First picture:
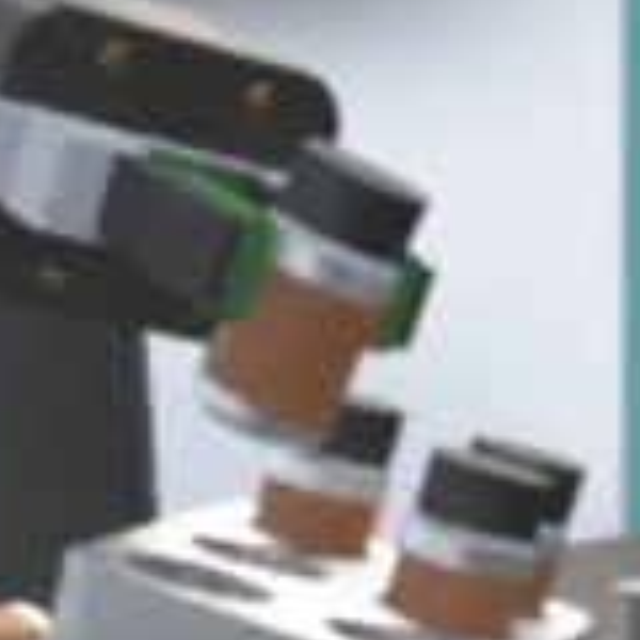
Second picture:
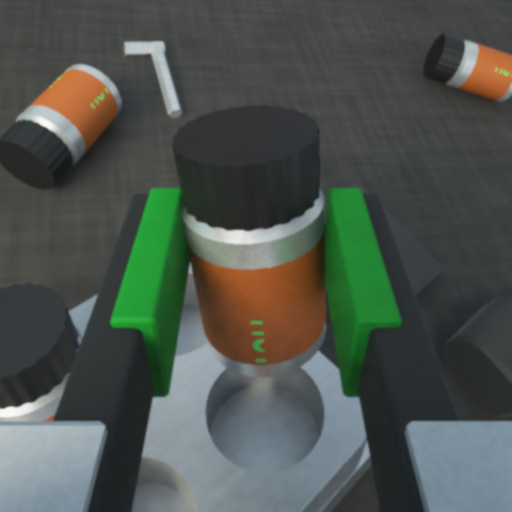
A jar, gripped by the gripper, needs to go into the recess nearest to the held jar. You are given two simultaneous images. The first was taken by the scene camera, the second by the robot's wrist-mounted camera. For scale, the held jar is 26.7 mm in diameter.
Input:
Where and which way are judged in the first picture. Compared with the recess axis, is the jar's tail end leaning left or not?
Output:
no

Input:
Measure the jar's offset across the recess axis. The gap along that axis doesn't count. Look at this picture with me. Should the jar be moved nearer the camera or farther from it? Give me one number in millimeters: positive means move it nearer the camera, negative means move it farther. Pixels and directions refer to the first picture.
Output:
-2.2 mm

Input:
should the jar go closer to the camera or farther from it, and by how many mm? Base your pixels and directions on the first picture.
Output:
farther from the camera, 2.2 mm

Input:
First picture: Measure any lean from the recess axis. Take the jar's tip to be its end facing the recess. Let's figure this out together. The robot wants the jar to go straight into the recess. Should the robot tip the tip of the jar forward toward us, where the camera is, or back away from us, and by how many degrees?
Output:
Forward toward us, 5 degrees.

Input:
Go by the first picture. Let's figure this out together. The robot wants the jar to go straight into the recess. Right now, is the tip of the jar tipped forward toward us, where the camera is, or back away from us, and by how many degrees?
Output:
Back away from us, 5 degrees.

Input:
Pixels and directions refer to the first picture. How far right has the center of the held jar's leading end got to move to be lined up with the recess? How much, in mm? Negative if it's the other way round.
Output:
-1.6

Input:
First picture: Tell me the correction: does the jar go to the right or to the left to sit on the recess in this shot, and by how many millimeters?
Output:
To the left, 1.6 millimeters
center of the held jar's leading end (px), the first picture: (251, 424)
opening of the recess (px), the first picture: (200, 576)
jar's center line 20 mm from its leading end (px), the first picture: (298, 323)
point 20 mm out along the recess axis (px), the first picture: (229, 474)
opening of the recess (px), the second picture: (264, 408)
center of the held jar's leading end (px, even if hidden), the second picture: (265, 332)
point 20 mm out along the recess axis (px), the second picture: (265, 367)
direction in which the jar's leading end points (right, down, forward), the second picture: [0.08, 0.86, 0.51]
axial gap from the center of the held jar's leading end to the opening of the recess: 30.2 mm
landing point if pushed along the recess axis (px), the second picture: (264, 398)
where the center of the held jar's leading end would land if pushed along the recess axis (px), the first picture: (207, 581)

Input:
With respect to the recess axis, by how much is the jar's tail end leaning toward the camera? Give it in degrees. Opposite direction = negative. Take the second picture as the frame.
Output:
-9

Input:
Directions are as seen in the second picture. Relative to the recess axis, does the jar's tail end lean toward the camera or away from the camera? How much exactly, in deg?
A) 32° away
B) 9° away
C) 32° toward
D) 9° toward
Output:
B

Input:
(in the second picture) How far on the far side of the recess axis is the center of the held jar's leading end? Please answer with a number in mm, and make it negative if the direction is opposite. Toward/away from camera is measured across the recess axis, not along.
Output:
2.7

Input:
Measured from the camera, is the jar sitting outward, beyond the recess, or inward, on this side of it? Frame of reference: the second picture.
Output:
Outward
